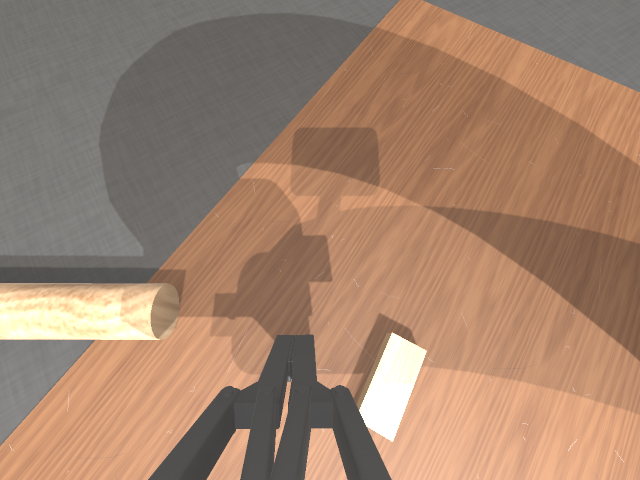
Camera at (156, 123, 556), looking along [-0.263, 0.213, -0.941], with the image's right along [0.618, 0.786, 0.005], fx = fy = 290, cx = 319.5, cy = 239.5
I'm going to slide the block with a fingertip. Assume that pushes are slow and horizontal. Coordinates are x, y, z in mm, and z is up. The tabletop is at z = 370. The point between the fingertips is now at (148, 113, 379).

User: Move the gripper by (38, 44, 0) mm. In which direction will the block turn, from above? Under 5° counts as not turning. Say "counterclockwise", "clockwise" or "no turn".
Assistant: clockwise

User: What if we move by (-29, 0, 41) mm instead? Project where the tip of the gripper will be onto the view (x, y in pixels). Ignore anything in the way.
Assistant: (251, 291)
